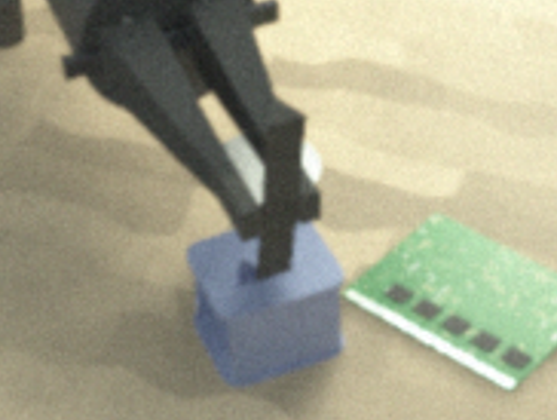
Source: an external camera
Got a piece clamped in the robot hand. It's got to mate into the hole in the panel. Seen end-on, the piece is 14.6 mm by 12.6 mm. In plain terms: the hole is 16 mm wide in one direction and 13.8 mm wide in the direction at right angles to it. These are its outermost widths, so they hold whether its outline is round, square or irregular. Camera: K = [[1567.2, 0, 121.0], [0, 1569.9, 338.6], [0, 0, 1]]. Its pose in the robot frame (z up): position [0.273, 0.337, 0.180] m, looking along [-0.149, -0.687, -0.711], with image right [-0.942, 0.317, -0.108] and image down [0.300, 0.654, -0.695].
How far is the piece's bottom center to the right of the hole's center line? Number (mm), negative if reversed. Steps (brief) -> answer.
Bottom at [269, 268], hole at [250, 273]
Gap along the axis ≈ 3.5 mm
Pushed straight in, it lands at [269, 274]
Its miss has a component of 19.4 px to the right
Scale that way ≈ 2.64 px/mm
Offset = 19.4 / 2.64 = 7.3 mm
So: 7.3
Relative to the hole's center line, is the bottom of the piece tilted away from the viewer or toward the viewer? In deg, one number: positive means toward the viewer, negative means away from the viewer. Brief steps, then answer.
Bottom at [269, 268]
50 mm back along its center line: [276, 184]
If it were straight, that would be at [263, 165]
The difference has a component of 17.3 px toward the viewer
At about 1.83 px/mm, that's 17.3 / 1.83 = 9.5 mm
Its rear end leans asin(9.5 / 50) = 11° that way, so its bottom points away from the viewer
So: -11
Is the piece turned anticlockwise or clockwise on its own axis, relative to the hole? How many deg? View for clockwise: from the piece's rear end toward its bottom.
Clockwise, 1°
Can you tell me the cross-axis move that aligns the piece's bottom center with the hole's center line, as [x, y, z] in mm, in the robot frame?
[6.4, -3.8, 0.0]
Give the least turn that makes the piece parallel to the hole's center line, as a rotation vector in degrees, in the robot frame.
[12, 1, 0]
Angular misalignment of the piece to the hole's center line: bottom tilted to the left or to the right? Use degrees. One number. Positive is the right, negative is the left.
-4
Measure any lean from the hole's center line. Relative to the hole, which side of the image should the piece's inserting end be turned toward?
Right
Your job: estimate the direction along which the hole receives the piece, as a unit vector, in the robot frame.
[0.00, 0.00, -1.00]
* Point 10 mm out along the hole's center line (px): [249, 254]
